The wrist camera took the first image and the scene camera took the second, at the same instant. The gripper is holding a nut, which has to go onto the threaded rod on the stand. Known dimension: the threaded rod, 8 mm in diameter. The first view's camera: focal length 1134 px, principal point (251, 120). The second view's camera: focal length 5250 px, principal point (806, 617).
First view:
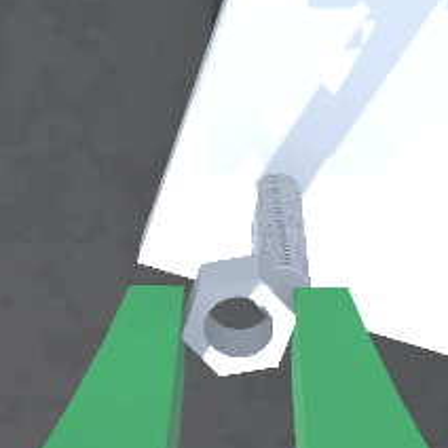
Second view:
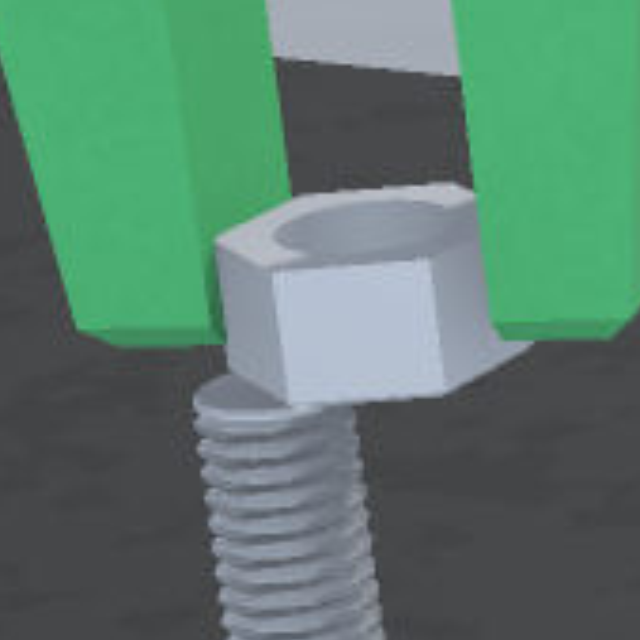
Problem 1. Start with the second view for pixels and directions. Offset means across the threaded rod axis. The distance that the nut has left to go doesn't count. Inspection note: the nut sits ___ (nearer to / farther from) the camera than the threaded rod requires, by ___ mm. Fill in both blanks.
Nearer to, 1.5 mm
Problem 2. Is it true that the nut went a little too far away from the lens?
No
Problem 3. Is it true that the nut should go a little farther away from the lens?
Yes
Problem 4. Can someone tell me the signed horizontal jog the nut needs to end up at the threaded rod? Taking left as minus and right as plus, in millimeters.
-5.4 mm
